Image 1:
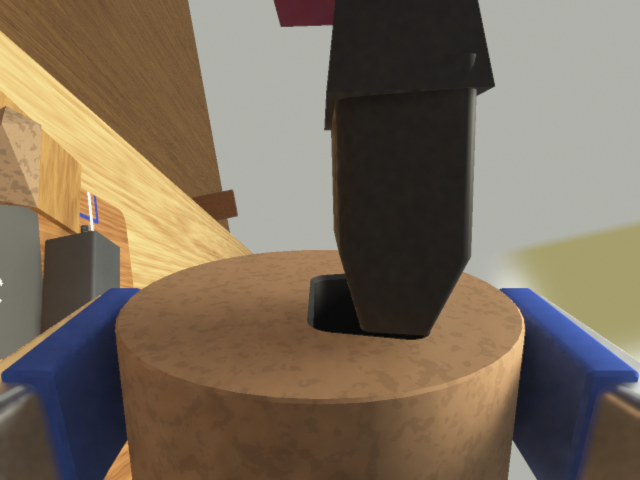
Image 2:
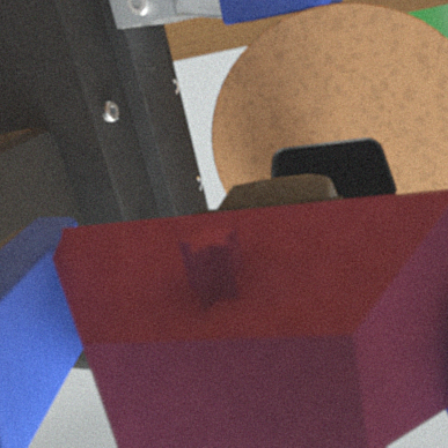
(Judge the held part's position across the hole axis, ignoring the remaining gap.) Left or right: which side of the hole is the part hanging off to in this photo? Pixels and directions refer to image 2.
left
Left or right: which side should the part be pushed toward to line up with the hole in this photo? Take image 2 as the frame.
right
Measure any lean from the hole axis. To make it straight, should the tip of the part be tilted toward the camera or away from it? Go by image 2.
The tip should be tilted 2° toward the camera.
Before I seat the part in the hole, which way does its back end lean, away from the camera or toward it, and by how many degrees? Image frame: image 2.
Toward the camera, by 2 degrees.
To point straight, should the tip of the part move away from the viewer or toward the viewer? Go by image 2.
toward
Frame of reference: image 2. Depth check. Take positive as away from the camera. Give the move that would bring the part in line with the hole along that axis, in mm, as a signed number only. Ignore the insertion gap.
-6.4
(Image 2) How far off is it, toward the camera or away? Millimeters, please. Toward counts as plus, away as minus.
-6.4 mm
